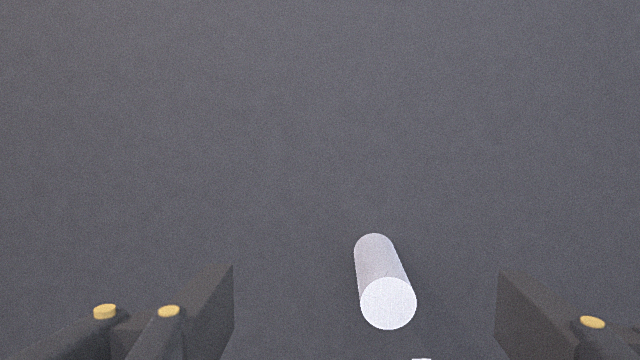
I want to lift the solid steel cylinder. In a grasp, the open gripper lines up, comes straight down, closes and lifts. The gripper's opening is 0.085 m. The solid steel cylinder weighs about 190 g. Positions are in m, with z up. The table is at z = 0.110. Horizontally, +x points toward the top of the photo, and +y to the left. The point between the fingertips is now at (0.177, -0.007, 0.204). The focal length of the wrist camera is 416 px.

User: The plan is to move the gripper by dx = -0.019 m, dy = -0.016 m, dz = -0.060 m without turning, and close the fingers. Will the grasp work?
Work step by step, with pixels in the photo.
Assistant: Open fingertips: (299, 281) and (479, 285)
Their height above the table: 0.034 m
Way in: clear.
The fingers overlap it by 0.029 m from their tips.
Width at the pads: 0.022 m
Once gripped, the pads press on it head-on.
Weight: about 190 g
Center of mass: (380, 274), 0.003 m horizontally from the middle of where it's gripped
The pads can hold that.
Answer: Yes
